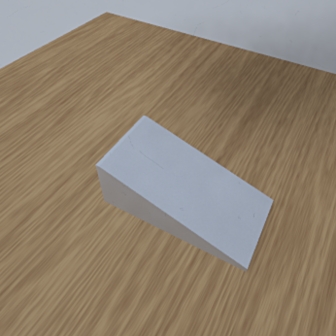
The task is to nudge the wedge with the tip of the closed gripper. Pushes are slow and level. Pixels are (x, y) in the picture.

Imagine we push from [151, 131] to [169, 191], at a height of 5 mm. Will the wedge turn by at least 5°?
Yes
